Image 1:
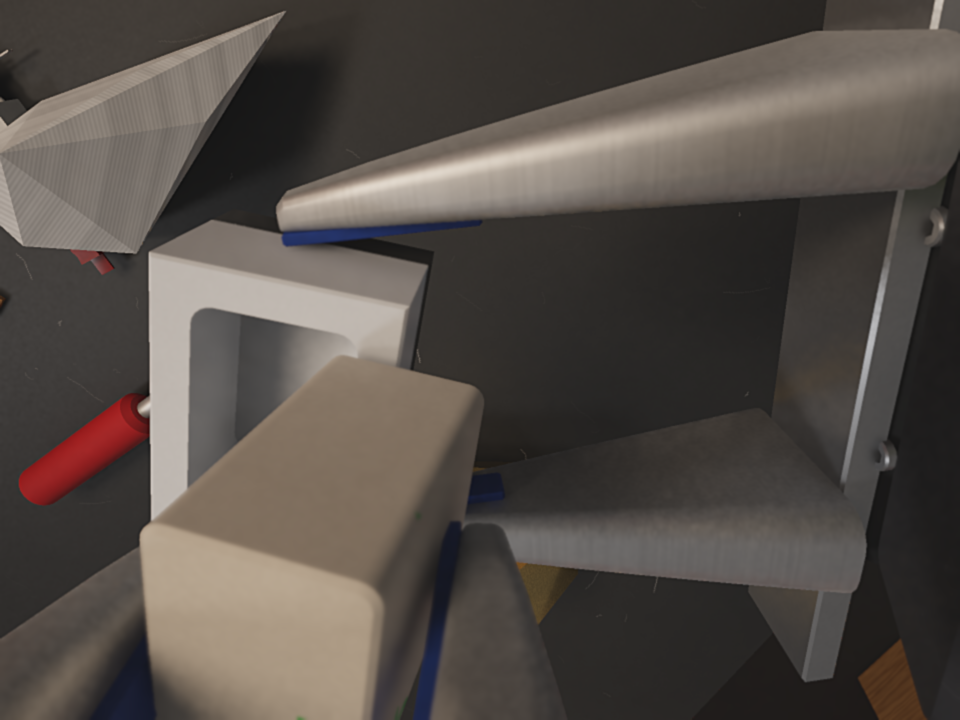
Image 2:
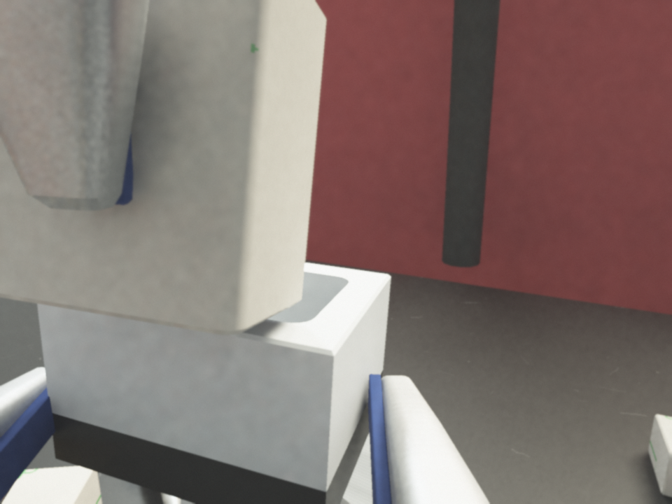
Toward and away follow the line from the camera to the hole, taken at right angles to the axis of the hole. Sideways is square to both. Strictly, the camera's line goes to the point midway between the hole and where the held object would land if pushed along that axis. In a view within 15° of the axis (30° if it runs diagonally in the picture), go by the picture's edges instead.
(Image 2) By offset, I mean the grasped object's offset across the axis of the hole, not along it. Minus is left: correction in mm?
9 mm
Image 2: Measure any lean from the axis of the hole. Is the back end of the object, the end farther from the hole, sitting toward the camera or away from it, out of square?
Away from it
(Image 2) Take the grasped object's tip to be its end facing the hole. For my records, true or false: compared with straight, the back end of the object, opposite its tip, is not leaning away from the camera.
False
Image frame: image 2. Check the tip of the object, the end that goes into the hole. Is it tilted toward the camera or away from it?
Toward the camera
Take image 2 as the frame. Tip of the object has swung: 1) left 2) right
1
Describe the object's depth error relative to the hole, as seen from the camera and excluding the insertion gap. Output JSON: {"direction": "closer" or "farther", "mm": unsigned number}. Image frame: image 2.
{"direction": "closer", "mm": 14}
